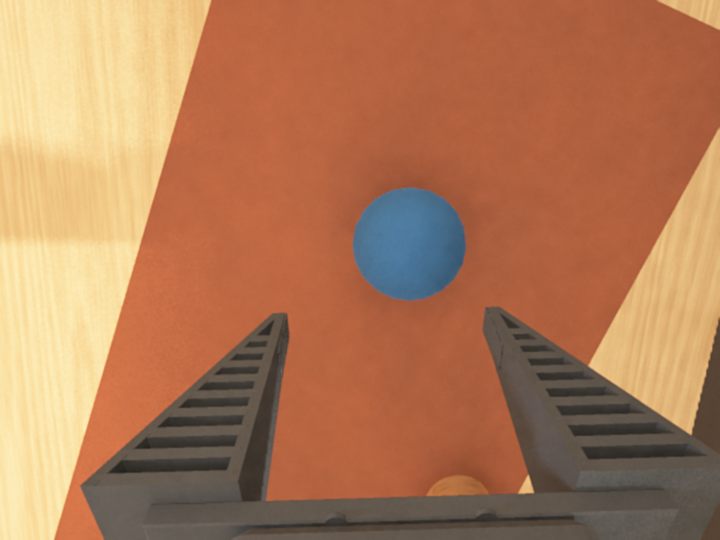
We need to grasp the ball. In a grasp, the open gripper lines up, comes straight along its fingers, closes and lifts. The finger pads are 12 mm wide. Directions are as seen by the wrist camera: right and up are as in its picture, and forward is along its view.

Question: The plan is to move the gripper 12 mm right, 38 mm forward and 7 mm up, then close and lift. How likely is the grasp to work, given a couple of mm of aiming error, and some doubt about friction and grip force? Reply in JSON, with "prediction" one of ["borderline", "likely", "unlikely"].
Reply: {"prediction": "unlikely"}
